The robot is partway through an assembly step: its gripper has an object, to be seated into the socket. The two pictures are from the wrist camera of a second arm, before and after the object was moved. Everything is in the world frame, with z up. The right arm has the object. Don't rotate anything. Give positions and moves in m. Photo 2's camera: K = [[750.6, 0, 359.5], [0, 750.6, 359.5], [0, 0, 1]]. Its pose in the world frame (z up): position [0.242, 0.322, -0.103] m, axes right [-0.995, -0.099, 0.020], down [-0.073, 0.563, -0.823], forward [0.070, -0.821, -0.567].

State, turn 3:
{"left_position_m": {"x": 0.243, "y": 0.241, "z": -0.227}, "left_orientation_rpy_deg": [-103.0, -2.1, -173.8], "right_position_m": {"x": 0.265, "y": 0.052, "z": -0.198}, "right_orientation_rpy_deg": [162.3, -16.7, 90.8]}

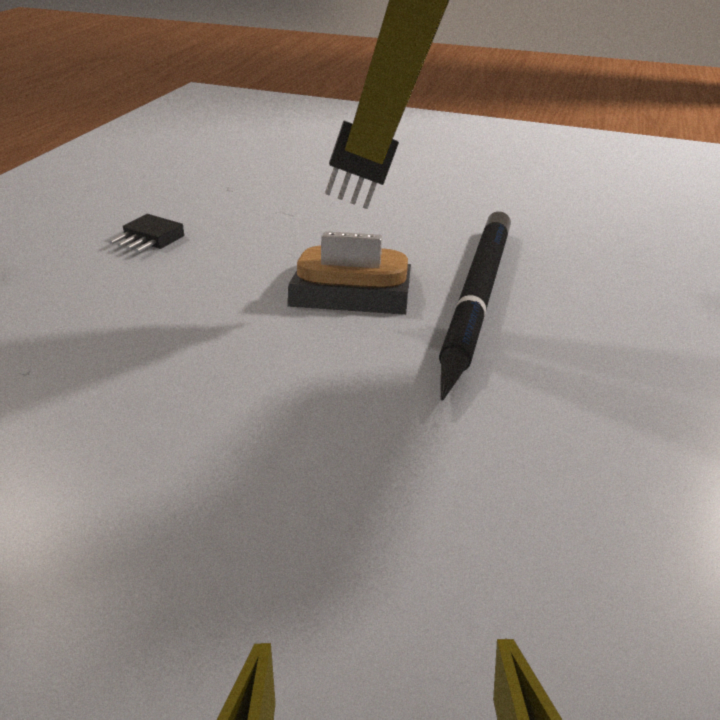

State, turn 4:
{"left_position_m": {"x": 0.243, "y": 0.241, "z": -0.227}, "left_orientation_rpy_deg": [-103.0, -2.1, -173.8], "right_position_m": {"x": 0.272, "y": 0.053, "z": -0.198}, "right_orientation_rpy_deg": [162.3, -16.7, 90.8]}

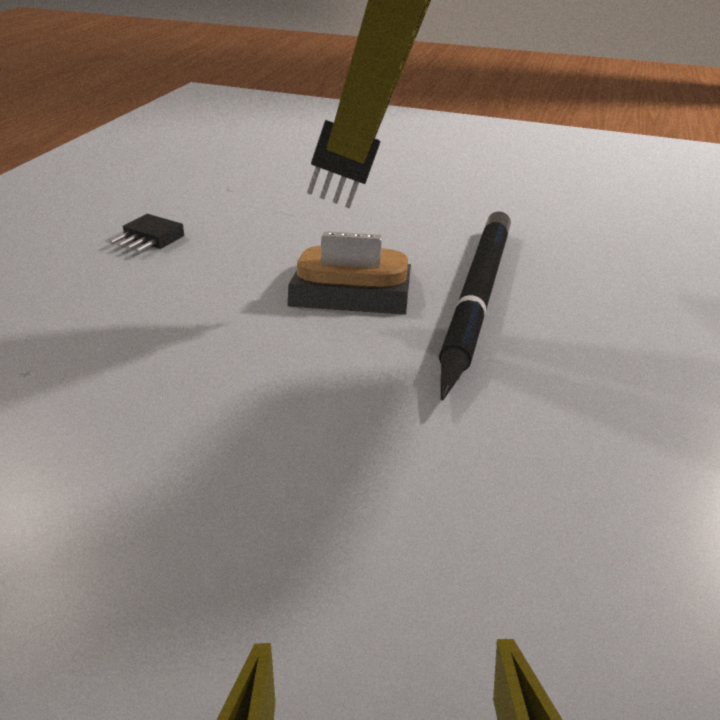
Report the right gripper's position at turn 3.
{"x": 0.265, "y": 0.052, "z": -0.198}
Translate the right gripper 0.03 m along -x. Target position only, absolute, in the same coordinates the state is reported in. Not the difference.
{"x": 0.242, "y": 0.053, "z": -0.198}
